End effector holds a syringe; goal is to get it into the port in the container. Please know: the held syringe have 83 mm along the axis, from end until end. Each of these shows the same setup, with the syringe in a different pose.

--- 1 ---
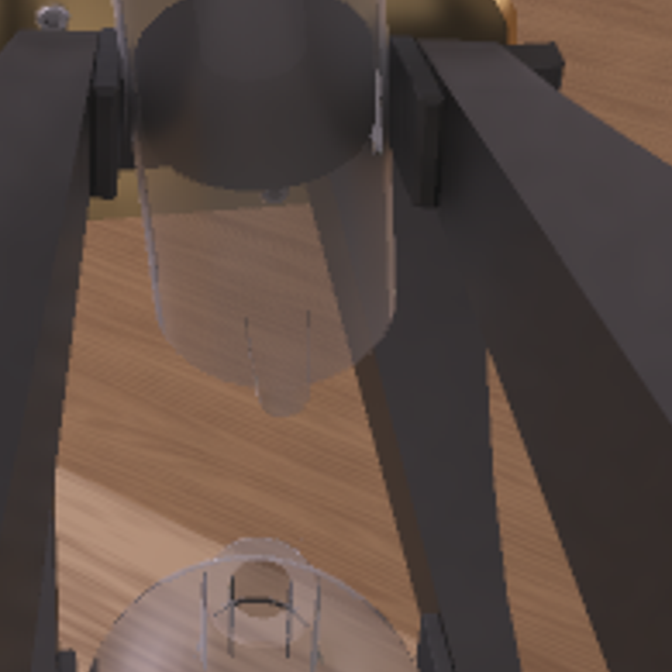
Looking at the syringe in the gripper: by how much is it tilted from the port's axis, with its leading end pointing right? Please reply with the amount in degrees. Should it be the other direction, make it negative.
5
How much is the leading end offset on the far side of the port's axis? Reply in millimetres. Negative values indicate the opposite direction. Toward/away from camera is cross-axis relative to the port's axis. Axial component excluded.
1
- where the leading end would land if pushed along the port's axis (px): (274, 583)

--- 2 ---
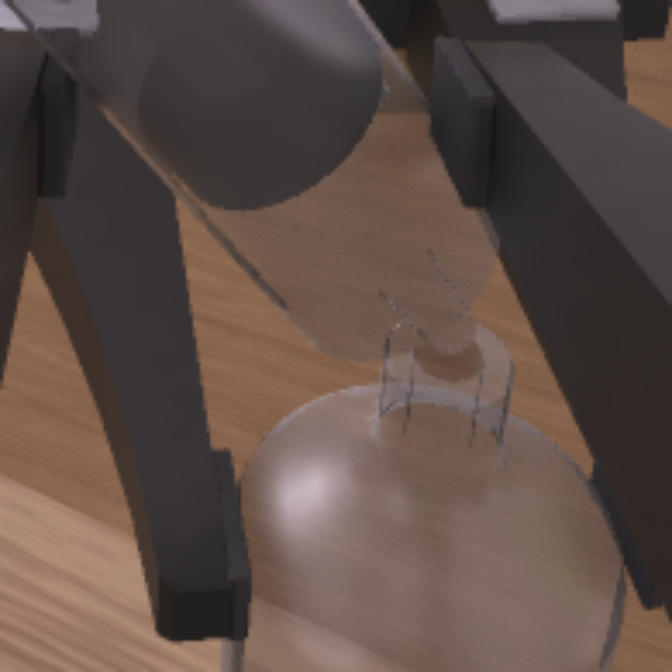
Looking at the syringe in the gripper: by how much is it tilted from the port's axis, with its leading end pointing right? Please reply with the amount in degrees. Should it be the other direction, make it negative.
29
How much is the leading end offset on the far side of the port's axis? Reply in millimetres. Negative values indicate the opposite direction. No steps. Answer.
0
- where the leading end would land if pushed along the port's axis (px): (449, 358)

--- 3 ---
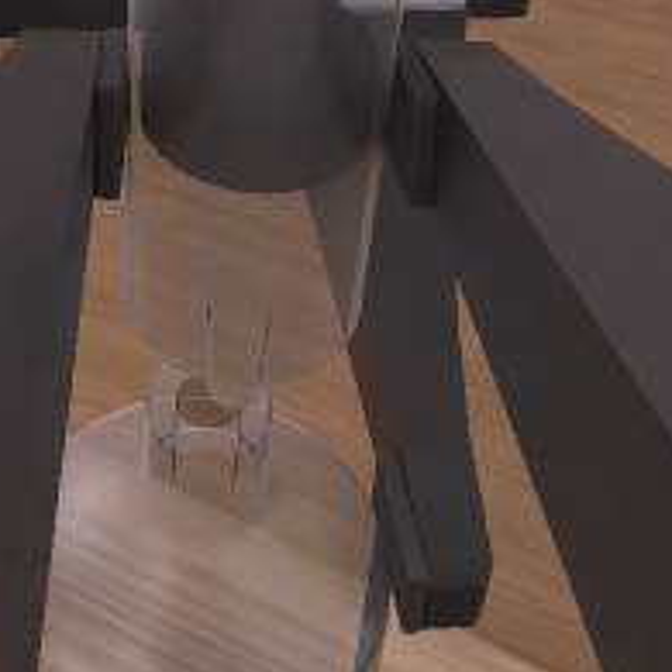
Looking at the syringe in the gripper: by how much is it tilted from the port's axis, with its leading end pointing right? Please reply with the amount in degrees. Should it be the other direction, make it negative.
0
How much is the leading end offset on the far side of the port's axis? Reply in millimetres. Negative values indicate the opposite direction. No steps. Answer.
-1
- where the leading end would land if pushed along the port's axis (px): (231, 415)

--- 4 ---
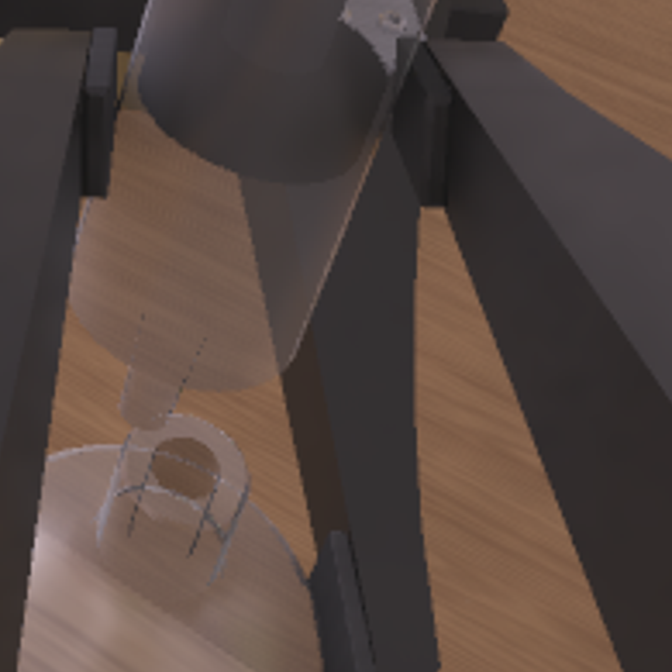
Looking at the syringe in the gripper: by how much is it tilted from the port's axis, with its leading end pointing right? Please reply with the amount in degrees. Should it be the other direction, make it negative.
-1
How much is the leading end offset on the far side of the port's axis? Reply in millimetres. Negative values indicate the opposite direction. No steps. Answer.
1
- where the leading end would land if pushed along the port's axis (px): (135, 439)

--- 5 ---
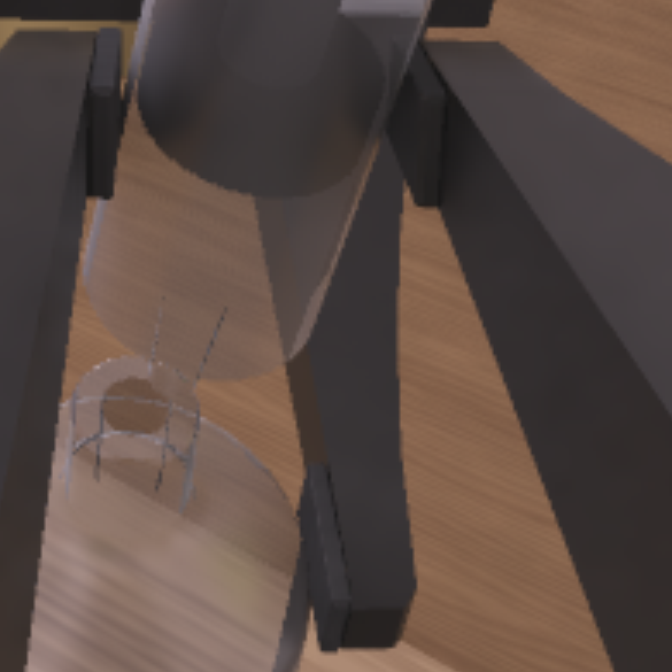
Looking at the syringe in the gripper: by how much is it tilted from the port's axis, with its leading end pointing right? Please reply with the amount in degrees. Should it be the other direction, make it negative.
-6
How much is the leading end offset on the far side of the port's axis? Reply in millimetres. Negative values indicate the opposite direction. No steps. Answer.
2
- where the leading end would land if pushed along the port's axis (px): (170, 390)

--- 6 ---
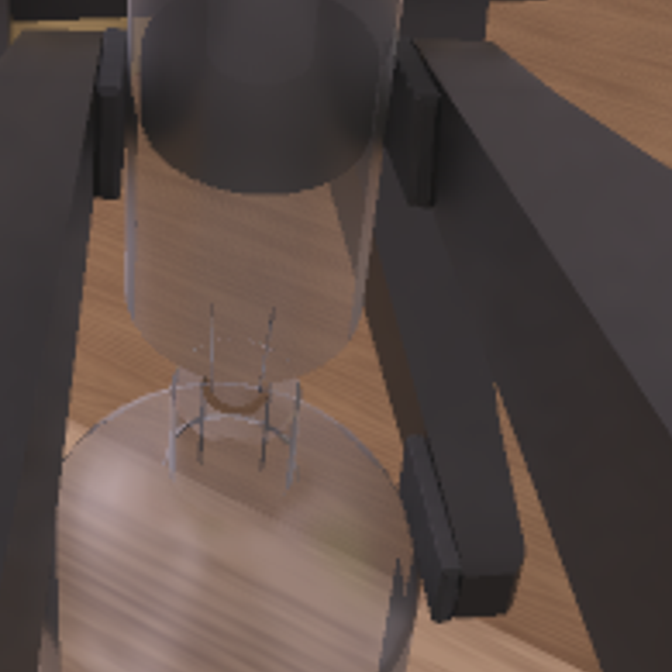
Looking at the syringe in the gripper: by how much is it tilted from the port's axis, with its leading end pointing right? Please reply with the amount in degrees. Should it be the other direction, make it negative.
0
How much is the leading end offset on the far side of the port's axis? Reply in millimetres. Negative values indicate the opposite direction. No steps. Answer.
0
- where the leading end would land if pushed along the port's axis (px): (236, 387)

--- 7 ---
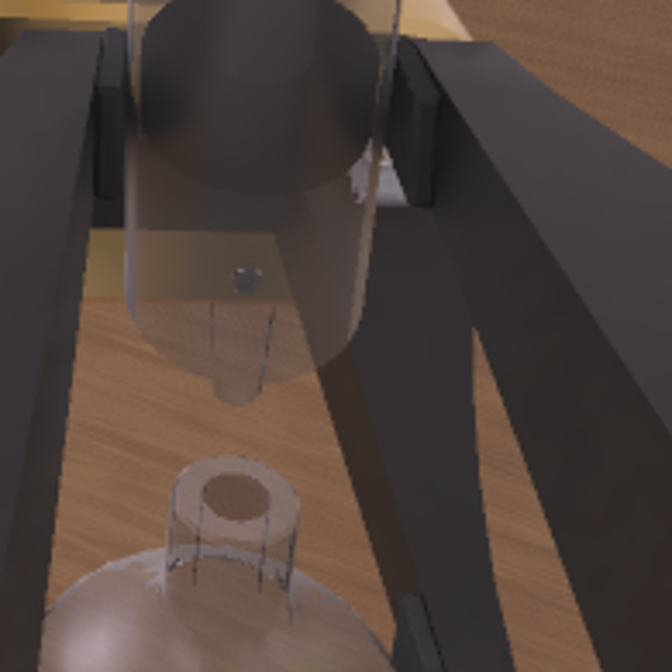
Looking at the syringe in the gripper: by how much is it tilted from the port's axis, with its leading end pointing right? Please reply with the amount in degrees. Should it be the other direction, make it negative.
2
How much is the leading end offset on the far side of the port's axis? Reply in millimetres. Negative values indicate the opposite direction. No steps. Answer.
2
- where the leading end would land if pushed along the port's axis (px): (225, 479)

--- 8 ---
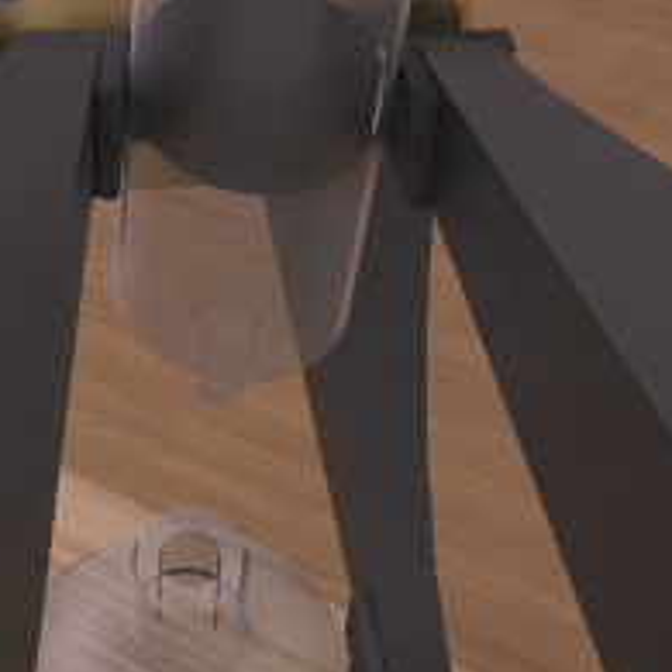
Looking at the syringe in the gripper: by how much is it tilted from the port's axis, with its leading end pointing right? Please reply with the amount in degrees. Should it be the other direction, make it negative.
-3
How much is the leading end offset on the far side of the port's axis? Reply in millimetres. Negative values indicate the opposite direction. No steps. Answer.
0
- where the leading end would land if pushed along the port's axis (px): (206, 558)
